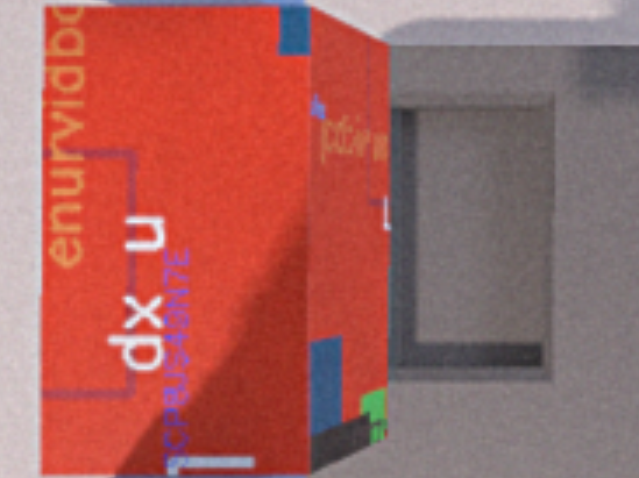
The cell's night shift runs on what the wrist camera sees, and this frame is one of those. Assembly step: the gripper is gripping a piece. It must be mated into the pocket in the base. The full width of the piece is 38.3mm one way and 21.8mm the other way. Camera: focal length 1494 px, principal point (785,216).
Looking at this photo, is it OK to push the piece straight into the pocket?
Yes. It's lined up and straight, so push it straight in.
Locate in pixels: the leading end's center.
(276,240)
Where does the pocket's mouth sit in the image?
(463,237)
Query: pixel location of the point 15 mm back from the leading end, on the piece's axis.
(218,239)
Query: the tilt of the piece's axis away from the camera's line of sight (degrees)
19
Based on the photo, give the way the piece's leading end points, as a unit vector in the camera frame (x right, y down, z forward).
[0.00, 0.02, 1.00]
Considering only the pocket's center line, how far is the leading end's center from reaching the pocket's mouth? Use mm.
Hard to tell from nearly end-on: roughly 78 to 103 mm. A look from the side would help.
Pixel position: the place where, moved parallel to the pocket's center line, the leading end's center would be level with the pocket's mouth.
(460,239)
